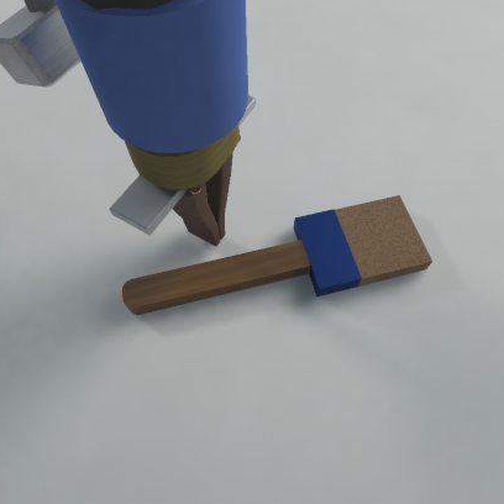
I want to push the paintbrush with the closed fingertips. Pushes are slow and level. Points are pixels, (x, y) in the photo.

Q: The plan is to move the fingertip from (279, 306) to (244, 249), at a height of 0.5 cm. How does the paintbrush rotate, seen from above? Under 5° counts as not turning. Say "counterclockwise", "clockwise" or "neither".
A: clockwise
